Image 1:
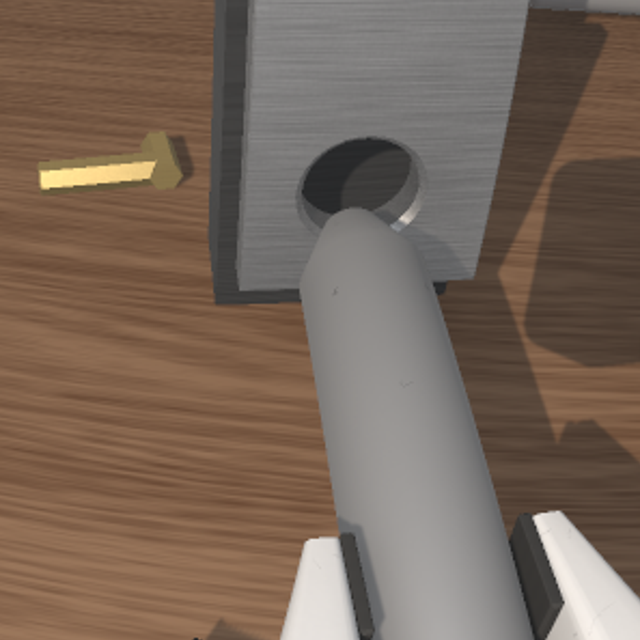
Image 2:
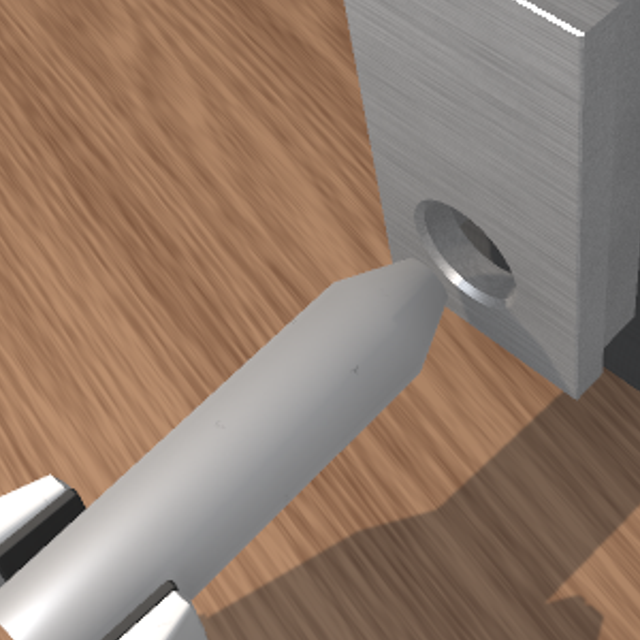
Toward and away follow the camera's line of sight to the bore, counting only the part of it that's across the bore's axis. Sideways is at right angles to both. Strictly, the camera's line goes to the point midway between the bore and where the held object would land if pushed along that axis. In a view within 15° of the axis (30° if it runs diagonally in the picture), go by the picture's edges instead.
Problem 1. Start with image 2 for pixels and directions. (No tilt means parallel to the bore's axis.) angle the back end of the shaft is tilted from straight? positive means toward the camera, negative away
-3.3°
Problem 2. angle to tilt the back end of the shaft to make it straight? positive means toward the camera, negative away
+3.3°
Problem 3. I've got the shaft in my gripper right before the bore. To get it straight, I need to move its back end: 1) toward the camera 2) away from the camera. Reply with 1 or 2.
1
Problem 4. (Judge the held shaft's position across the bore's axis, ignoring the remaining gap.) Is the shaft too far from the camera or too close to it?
Too far from the camera, by 4.1 mm.
